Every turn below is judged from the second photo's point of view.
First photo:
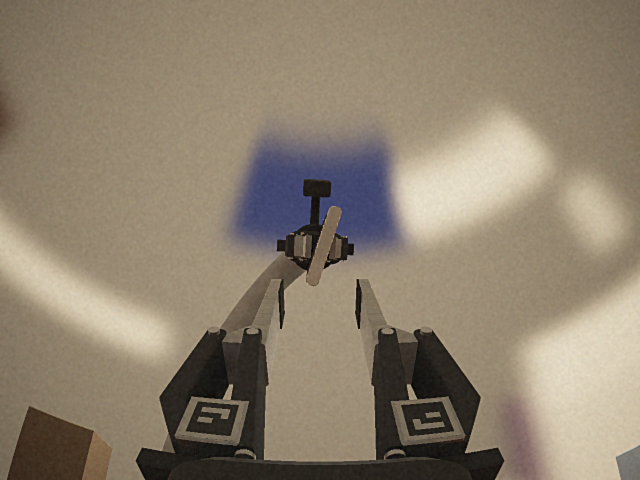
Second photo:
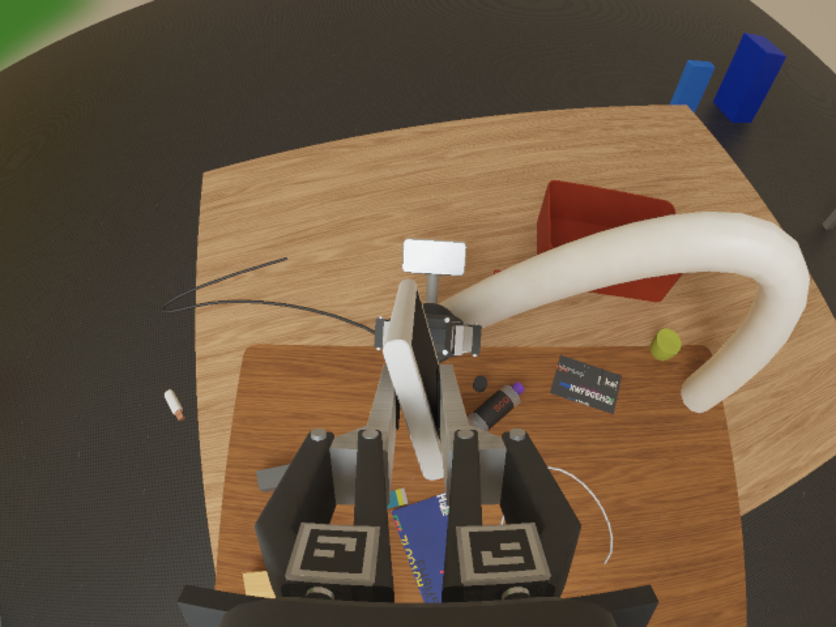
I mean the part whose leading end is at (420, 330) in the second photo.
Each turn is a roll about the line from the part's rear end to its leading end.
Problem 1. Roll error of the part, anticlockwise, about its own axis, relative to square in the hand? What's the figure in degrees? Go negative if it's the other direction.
+15

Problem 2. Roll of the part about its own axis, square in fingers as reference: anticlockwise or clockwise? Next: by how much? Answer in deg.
15 deg anticlockwise
